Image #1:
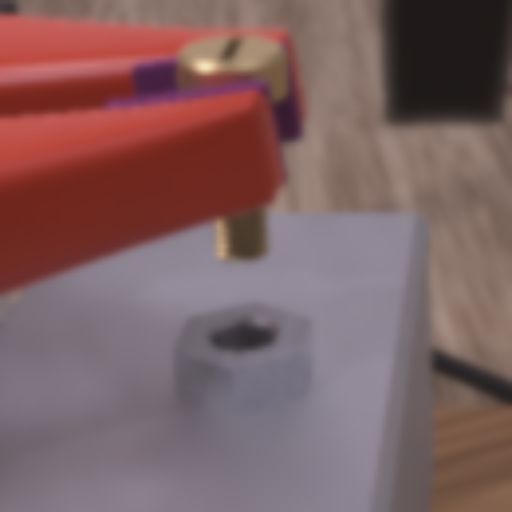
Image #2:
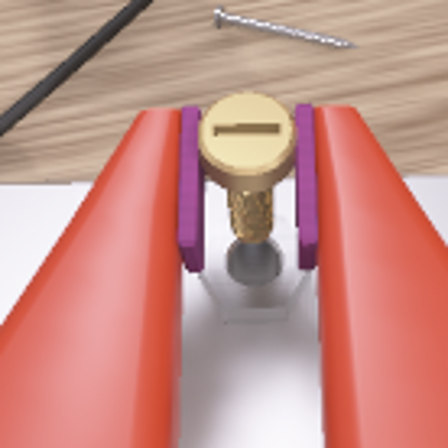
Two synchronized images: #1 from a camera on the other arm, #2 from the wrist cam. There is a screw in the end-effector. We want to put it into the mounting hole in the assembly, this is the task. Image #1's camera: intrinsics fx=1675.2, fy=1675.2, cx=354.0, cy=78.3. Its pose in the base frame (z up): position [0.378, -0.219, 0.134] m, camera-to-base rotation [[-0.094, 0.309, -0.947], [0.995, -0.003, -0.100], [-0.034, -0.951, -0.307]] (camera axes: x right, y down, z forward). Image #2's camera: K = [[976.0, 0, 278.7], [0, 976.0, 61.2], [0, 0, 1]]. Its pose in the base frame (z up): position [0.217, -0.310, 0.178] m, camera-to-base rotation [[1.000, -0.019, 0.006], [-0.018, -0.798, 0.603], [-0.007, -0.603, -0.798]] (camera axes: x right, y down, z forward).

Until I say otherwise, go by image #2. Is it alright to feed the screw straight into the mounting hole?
Yes. It's lined up and straight, so push it straight in.
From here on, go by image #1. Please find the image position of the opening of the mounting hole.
(243, 334)
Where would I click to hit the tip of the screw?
(242, 252)
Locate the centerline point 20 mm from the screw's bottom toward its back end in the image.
(232, 75)
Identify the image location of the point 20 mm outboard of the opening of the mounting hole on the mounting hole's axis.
(233, 163)
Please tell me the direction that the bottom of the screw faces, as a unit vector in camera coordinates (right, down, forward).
[0.03, 0.95, 0.31]
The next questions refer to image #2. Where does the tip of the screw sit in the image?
(252, 224)
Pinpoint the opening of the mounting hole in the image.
(254, 259)
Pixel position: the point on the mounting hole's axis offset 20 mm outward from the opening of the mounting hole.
(250, 188)
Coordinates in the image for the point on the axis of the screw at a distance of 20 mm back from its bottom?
(247, 143)
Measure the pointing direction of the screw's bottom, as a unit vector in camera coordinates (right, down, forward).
[0.01, 0.61, 0.80]
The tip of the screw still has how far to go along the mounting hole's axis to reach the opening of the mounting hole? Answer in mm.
9.8 mm
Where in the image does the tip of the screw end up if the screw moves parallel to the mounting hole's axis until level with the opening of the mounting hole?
(254, 257)
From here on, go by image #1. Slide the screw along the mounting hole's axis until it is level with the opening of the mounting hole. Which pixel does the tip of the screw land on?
(247, 334)
